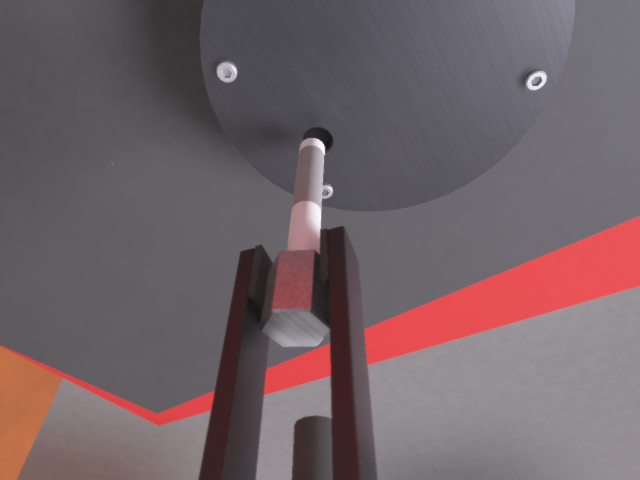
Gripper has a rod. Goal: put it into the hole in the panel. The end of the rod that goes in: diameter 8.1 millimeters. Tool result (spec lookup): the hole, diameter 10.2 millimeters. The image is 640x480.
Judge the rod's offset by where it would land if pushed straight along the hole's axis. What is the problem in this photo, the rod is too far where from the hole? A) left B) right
A

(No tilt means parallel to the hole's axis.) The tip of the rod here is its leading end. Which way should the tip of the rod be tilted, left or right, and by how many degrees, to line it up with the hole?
Left, 2 degrees

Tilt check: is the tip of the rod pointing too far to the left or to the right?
right

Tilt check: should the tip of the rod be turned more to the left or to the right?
left

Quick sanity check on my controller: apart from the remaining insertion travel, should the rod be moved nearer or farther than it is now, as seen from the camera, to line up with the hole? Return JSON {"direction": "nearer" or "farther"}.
{"direction": "farther"}

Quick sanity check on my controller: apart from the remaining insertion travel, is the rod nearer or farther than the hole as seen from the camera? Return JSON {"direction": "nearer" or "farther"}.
{"direction": "nearer"}
